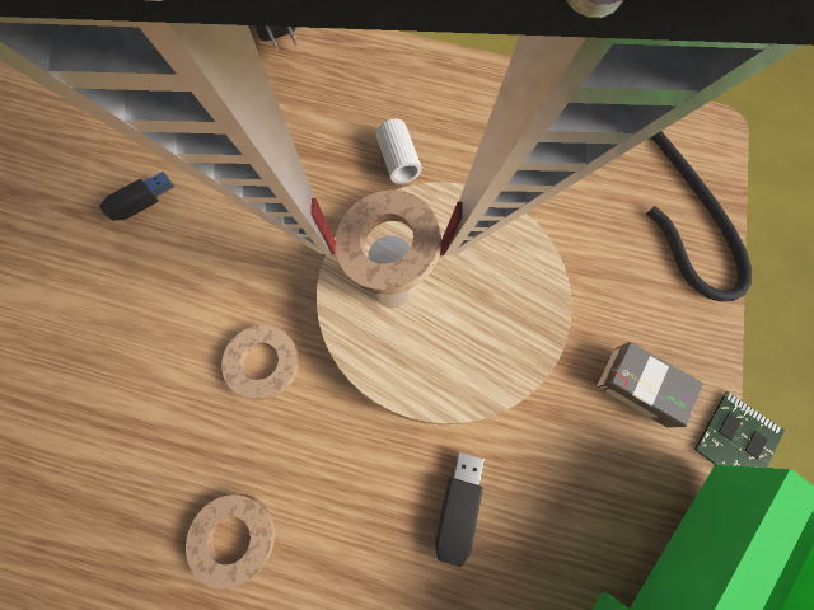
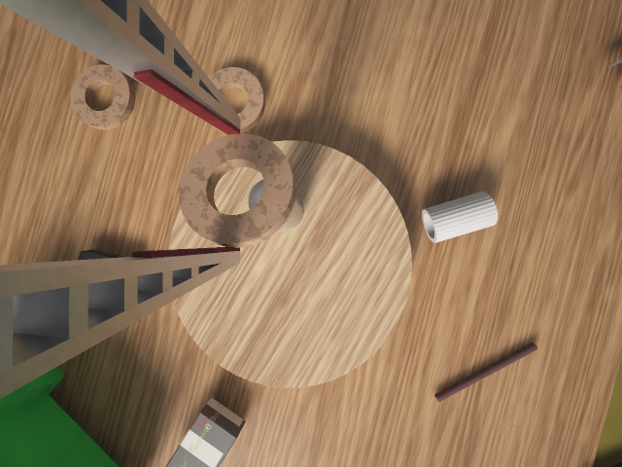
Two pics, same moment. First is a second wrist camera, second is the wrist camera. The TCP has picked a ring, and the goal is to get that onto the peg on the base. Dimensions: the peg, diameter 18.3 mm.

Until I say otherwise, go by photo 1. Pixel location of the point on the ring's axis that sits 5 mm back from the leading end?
(386, 239)
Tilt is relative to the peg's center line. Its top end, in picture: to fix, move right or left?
right
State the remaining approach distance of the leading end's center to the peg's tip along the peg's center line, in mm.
21 mm
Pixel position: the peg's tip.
(390, 255)
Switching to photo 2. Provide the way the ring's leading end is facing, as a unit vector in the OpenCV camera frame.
[0.13, 0.24, 0.96]
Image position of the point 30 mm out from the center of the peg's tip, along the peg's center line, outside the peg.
(250, 187)
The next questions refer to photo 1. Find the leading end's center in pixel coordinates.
(390, 245)
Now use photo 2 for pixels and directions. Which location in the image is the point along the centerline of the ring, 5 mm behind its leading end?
(235, 187)
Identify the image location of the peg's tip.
(270, 200)
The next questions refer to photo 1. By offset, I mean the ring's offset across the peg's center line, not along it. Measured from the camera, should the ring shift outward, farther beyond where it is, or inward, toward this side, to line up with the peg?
Outward
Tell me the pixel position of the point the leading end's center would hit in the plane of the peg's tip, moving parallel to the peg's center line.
(391, 268)
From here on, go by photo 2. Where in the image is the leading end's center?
(241, 193)
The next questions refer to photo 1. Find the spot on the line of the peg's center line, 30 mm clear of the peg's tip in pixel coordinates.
(388, 219)
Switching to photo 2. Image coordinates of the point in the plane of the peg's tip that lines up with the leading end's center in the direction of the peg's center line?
(256, 201)
